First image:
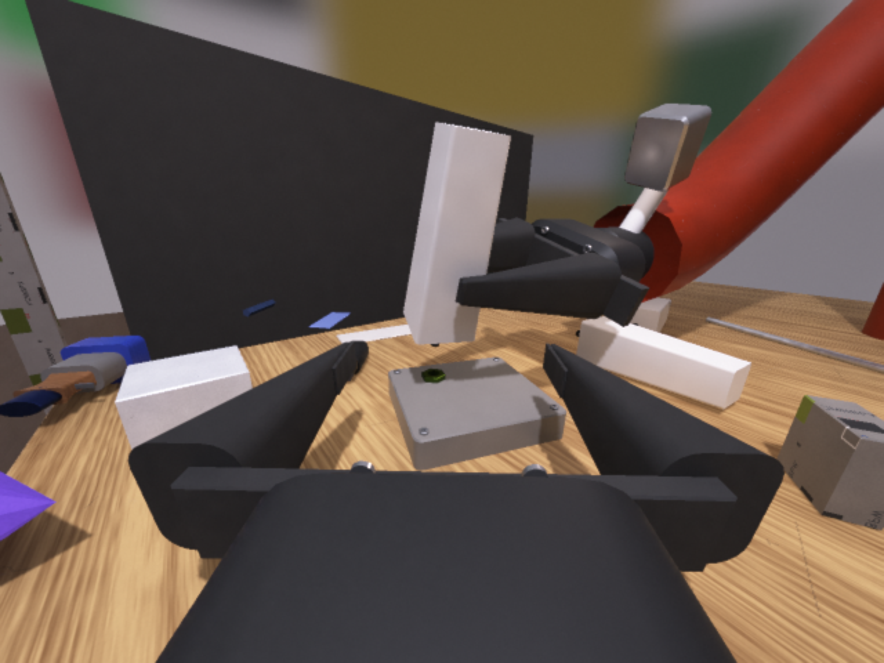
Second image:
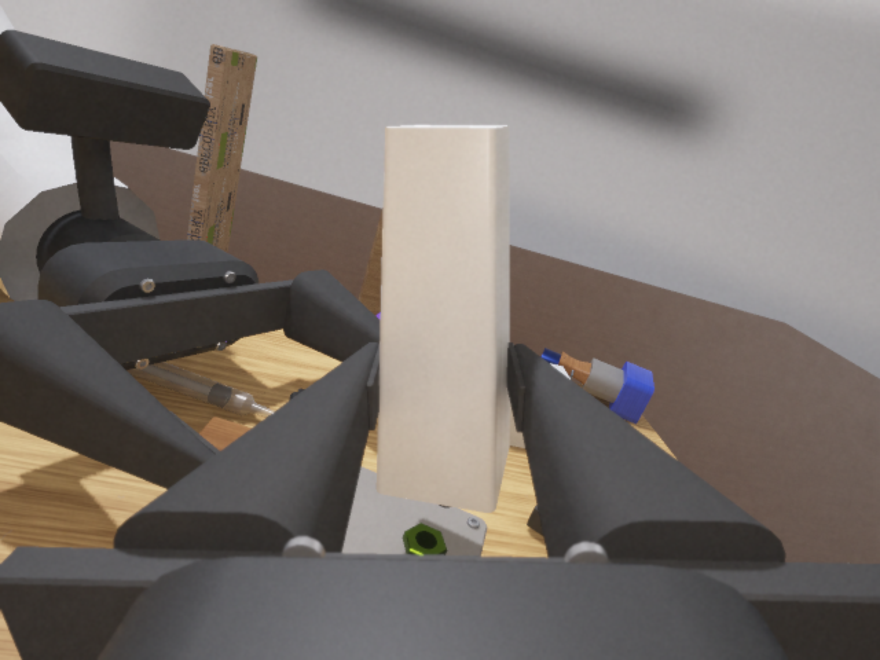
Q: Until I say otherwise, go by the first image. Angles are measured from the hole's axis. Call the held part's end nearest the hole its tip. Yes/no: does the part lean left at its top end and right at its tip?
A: no
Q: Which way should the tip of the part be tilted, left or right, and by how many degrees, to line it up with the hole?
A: Right, 8 degrees
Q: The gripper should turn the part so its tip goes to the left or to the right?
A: So the tip goes to the right.
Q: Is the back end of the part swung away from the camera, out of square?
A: No
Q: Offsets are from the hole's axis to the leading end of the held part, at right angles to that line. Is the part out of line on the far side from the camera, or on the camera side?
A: On the far side from the camera, 2 mm.
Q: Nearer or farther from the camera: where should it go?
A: nearer
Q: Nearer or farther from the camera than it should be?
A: farther
